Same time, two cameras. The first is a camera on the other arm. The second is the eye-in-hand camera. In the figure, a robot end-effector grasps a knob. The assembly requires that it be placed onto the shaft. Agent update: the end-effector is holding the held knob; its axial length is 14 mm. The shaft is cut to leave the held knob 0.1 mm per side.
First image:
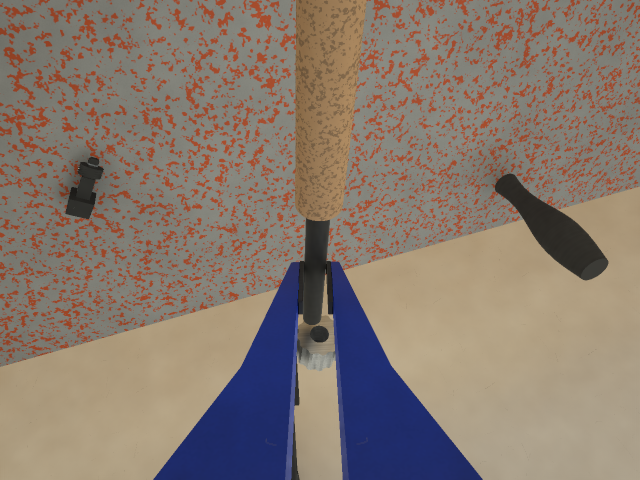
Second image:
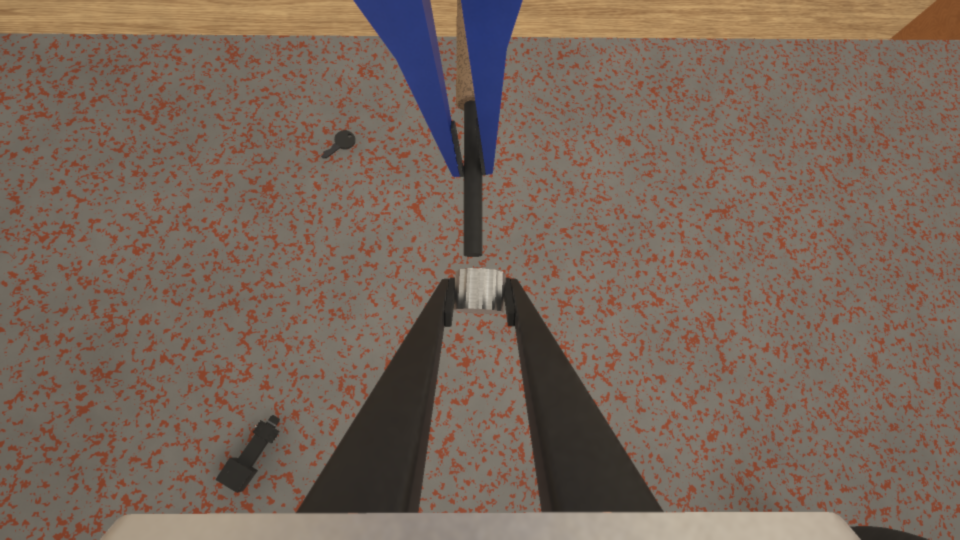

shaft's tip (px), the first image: (312, 317)
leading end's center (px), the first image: (319, 334)
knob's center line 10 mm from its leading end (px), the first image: (317, 345)
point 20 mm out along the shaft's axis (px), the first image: (310, 341)
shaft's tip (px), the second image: (472, 255)
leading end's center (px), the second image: (480, 272)
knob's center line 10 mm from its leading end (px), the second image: (479, 299)
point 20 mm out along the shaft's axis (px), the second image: (472, 307)
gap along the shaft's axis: 7 mm
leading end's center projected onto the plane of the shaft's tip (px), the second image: (480, 253)
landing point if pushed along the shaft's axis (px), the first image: (320, 324)
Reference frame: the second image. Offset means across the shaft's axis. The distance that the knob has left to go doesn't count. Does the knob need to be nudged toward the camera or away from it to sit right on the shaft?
Away from it
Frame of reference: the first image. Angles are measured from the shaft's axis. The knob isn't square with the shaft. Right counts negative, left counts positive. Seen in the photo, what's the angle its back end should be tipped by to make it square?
-3°
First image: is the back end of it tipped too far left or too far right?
left
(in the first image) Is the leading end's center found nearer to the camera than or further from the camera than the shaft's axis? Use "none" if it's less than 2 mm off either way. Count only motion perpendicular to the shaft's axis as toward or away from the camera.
nearer
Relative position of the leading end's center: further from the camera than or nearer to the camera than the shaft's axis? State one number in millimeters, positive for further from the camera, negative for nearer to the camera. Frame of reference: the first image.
-3
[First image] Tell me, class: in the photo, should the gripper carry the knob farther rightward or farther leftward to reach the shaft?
It should carry it farther leftward.
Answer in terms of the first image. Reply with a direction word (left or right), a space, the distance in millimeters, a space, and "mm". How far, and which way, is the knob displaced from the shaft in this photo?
right 3 mm
